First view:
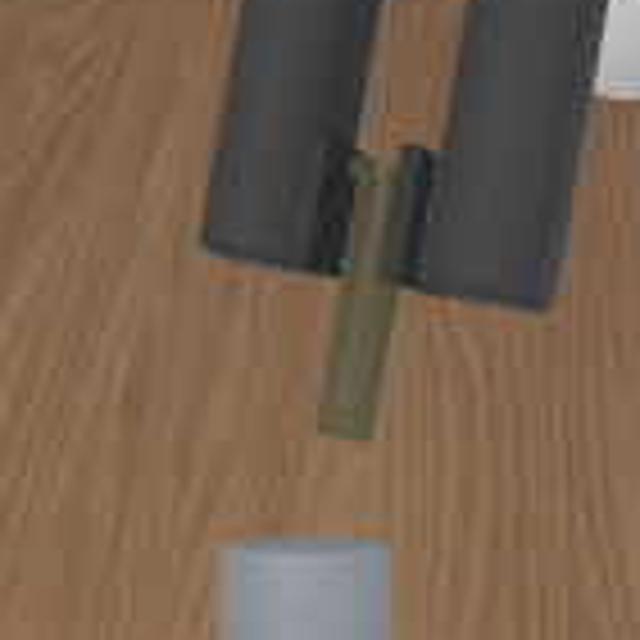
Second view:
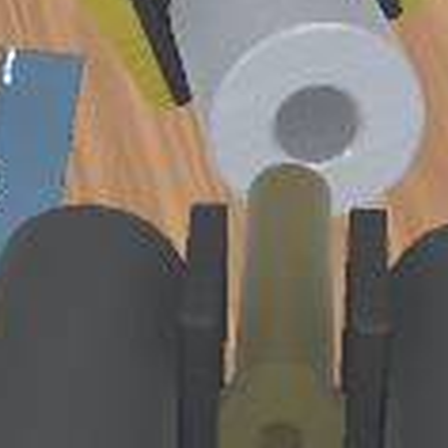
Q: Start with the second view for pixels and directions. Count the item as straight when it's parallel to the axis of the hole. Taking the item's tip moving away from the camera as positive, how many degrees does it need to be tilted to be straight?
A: -4°

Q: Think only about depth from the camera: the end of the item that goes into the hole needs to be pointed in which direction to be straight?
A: Toward the camera

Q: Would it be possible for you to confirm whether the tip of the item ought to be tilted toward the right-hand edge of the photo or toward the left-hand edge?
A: It ought to be tilted toward the left-hand edge.

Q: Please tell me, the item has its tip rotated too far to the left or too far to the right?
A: Too far to the right.

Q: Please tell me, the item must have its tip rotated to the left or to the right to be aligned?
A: To the left.

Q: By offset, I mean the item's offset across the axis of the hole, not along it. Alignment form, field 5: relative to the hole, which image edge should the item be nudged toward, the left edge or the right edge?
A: Right edge

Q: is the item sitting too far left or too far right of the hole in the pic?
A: too far left
